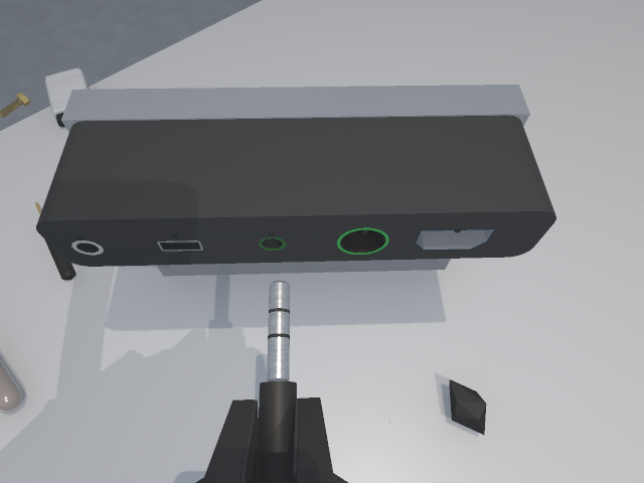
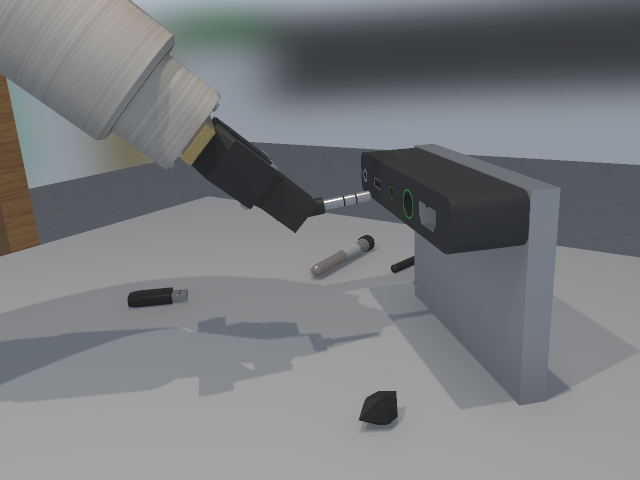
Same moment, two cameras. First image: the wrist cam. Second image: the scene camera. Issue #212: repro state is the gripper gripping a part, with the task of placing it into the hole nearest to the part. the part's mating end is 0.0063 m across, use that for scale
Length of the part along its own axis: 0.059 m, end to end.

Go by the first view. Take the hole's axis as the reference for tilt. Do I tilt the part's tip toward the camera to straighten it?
No.
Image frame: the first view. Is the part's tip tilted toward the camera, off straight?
Yes.
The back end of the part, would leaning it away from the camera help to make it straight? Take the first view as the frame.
No
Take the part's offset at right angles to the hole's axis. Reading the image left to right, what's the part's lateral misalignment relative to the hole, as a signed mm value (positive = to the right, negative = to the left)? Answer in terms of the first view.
+3 mm
